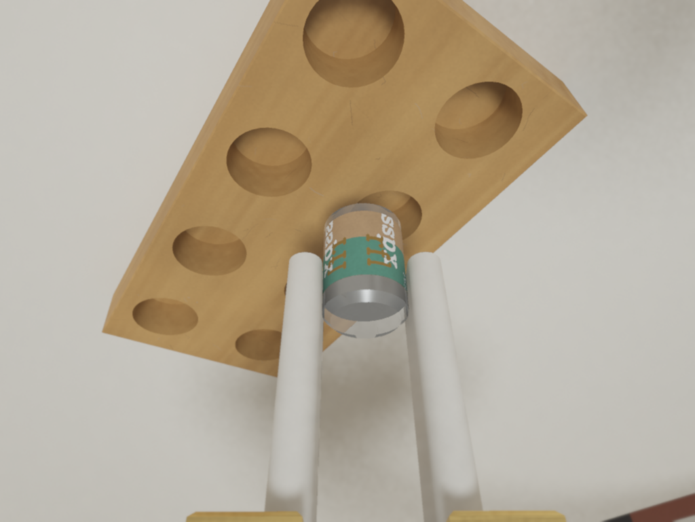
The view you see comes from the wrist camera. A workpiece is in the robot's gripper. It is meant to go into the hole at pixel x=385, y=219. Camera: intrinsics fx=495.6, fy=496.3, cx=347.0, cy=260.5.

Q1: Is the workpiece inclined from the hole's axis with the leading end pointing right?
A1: Yes

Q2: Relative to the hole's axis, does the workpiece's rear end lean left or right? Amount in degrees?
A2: Left, 5 degrees

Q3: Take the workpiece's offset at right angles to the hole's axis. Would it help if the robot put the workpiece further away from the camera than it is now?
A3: Yes

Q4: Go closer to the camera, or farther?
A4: Farther.

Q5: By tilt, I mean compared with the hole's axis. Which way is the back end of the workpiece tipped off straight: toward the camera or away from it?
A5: The back end is tipped away from the camera.

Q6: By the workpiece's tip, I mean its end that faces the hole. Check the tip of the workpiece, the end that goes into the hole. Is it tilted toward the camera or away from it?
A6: Toward the camera

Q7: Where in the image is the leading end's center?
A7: [362, 224]

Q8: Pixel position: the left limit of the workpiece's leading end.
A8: [332, 228]

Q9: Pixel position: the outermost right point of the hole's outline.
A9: [422, 213]

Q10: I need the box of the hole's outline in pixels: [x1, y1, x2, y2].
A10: [348, 190, 422, 245]

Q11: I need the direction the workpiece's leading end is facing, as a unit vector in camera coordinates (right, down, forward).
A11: [-0.01, -0.79, 0.61]

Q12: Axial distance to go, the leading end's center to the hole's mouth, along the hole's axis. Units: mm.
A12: 15.6 mm

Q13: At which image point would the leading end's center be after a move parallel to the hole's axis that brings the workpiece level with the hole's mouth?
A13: [357, 189]

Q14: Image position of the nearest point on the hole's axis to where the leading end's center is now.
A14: [391, 254]

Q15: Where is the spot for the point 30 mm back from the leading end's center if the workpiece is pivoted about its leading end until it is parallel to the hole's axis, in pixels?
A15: [374, 311]
